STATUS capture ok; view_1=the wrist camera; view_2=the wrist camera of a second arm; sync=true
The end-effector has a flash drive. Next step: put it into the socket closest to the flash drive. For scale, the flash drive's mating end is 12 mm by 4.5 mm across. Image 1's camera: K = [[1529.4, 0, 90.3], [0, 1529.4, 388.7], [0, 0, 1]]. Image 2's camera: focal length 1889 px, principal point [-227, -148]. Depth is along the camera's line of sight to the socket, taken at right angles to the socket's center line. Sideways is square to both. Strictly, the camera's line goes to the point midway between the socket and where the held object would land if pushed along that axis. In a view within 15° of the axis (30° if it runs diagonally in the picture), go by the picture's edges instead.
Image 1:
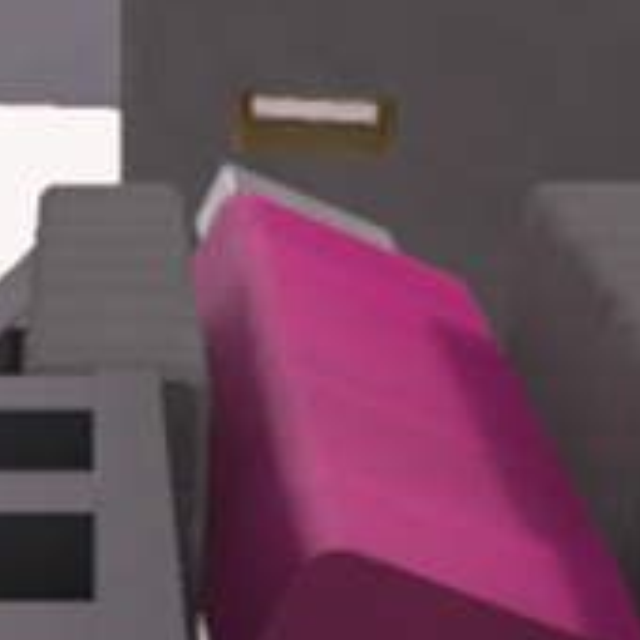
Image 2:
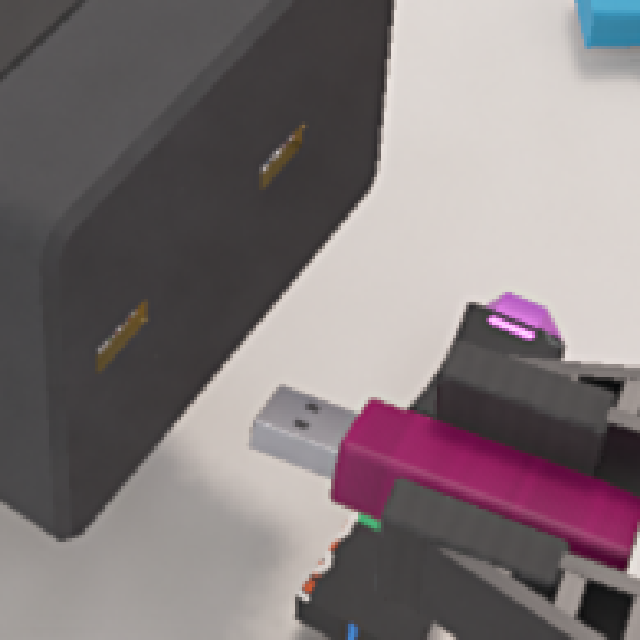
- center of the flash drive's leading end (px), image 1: [292, 225]
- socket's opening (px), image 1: [312, 124]
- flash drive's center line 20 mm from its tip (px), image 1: [336, 362]
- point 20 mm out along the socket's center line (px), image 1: [294, 217]
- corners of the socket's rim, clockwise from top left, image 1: [235, 88], [396, 97], [390, 159], [232, 149]
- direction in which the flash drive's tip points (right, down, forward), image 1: [0.00, -0.46, 0.89]
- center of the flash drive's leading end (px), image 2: [264, 415]
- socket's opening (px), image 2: [121, 336]
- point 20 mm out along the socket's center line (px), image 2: [240, 406]
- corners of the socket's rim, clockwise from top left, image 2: [145, 298], [145, 320], [97, 375], [96, 353]
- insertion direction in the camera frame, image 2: [-0.73, -0.33, 0.60]
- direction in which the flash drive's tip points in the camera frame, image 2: [-0.84, -0.22, 0.49]
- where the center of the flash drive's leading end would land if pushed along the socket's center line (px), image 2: [121, 332]
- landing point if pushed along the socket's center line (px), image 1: [314, 113]
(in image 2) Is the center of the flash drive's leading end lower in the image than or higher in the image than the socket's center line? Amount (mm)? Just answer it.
0.6 mm higher
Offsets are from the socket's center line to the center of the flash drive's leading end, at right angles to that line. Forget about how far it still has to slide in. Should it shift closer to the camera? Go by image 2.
No
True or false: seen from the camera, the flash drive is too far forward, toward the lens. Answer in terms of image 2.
True
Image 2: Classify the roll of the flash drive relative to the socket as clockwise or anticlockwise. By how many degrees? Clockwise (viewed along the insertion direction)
24 deg clockwise
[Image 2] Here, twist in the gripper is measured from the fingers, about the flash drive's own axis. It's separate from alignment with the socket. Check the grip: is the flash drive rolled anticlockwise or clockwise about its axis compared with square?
clockwise
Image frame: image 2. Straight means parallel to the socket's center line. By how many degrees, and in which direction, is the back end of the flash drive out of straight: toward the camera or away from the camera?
5°, away from the camera
